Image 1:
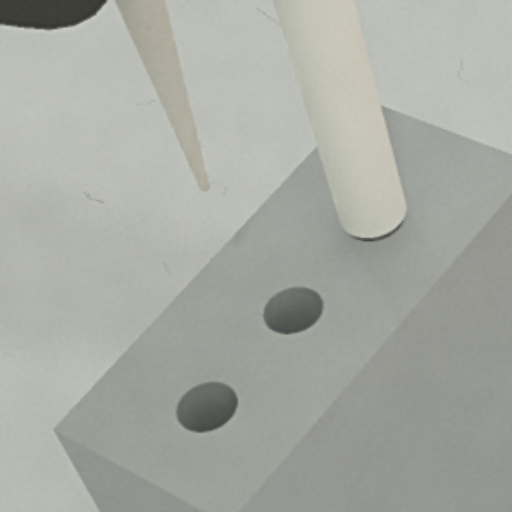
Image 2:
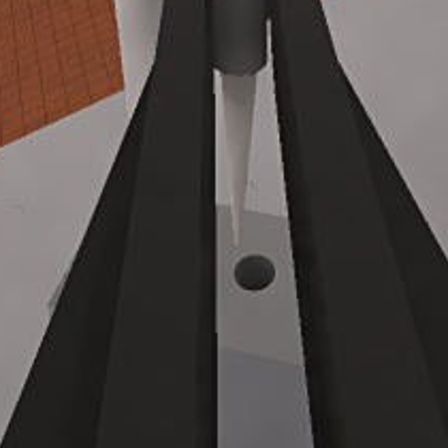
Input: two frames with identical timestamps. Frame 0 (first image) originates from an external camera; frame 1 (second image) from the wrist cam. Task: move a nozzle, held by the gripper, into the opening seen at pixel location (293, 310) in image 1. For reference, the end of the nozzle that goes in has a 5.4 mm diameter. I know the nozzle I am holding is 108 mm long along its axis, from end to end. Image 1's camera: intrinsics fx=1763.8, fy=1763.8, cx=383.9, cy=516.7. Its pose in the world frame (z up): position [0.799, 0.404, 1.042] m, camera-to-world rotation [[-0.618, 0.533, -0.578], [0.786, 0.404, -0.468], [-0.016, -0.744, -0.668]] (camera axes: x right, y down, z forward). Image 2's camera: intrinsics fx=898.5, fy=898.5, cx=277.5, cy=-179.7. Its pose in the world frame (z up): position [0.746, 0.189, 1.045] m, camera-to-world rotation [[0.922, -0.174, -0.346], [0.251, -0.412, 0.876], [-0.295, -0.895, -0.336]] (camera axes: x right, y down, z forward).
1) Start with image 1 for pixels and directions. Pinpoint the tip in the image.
(204, 187)
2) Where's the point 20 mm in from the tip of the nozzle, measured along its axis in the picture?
(159, 54)
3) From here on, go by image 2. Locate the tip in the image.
(237, 242)
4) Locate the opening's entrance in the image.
(254, 272)
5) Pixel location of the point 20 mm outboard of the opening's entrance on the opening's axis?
(250, 186)
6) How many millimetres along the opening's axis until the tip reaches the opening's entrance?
16.3 mm
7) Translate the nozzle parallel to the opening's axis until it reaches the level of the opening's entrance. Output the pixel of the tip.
(241, 312)
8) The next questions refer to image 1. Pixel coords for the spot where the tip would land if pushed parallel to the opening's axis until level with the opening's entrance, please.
(242, 287)
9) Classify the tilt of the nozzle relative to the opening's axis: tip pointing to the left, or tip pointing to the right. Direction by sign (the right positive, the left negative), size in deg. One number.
-1.5
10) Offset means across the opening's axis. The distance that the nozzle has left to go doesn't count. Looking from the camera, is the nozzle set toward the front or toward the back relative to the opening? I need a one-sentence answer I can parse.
It is set toward the back.
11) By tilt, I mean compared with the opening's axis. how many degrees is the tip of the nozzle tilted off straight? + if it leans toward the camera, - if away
-4.5°
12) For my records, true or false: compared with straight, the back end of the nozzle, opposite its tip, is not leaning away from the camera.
True
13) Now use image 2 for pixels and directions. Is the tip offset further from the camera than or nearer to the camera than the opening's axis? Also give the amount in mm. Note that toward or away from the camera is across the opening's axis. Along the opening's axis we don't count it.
Nearer, 7.3 mm
